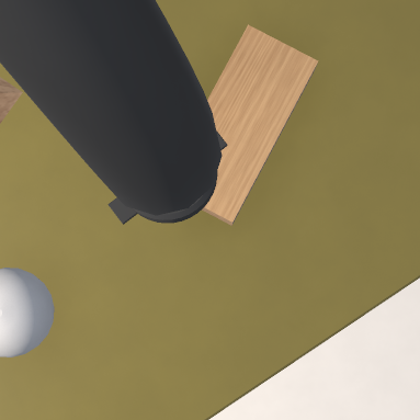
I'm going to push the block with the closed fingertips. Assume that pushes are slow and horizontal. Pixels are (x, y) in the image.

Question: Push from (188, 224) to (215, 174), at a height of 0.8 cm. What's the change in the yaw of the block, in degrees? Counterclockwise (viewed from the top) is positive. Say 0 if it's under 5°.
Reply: 0

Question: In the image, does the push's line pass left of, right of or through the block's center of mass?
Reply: Through it
